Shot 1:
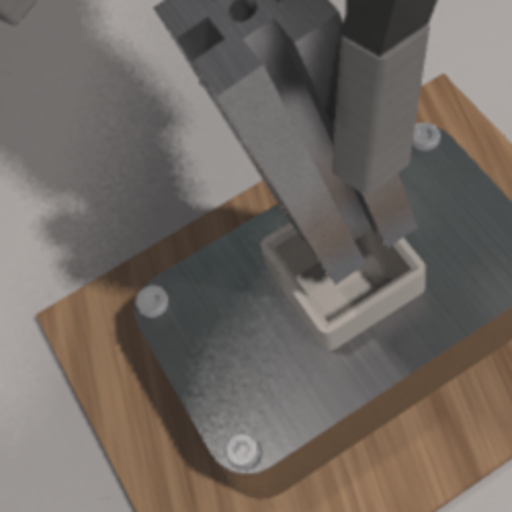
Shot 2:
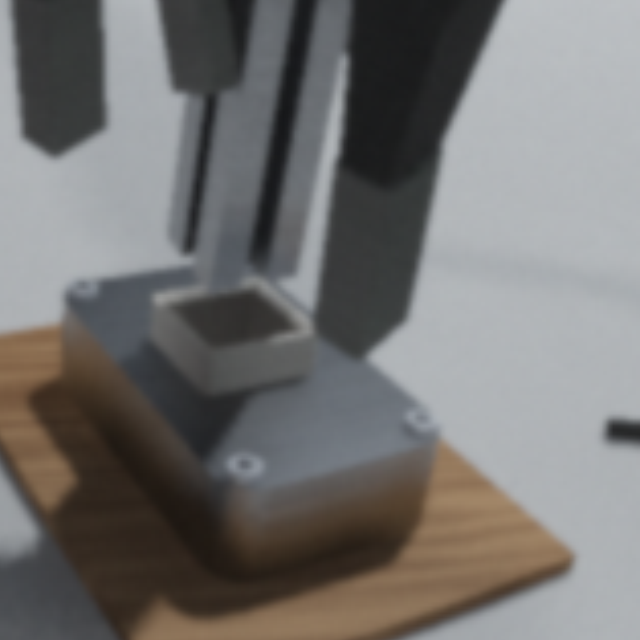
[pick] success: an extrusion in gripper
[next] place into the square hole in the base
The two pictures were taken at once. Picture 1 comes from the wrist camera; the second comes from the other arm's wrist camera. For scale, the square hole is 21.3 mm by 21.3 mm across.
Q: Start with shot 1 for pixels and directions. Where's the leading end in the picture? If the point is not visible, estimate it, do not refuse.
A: (349, 220)

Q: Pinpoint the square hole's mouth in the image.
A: (341, 255)

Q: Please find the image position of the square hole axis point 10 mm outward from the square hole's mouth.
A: (338, 233)

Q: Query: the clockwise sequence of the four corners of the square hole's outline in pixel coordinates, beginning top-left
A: (273, 244), (354, 195), (412, 266), (327, 320)

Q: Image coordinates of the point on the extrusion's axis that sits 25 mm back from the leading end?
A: (320, 164)

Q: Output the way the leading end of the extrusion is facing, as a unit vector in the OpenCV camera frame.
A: [0.28, 0.46, 0.84]

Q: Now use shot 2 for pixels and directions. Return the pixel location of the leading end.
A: (230, 256)

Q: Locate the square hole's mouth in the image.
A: (235, 313)

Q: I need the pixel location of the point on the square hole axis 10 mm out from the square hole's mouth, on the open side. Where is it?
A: (239, 269)

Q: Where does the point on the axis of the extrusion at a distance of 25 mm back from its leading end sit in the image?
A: (249, 150)

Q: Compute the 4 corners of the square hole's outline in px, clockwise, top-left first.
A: (166, 298), (254, 283), (306, 327), (214, 346)

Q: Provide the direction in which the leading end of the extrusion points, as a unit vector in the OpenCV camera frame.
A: [-0.11, 0.81, 0.58]

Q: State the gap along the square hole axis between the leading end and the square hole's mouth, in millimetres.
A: 11.6

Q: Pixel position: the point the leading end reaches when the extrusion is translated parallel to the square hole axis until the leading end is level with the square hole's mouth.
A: (226, 307)

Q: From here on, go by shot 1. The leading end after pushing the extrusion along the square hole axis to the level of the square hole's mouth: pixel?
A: (351, 246)

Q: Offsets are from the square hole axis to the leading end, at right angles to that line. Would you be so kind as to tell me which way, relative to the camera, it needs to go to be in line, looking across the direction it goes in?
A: Toward the camera

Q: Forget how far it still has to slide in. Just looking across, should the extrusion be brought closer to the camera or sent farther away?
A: closer

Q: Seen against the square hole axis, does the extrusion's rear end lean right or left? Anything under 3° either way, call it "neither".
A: left

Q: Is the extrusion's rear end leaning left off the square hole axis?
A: yes

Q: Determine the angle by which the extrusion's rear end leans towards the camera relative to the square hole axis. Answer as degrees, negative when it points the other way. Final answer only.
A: 3.3

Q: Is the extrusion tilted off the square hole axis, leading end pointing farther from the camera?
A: yes

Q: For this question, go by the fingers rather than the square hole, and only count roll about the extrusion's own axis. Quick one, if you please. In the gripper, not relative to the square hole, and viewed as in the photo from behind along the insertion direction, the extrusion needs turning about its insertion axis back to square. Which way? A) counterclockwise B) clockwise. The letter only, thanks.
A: A

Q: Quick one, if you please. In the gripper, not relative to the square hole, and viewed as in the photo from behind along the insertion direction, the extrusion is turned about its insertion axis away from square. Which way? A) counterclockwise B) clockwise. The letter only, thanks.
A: B
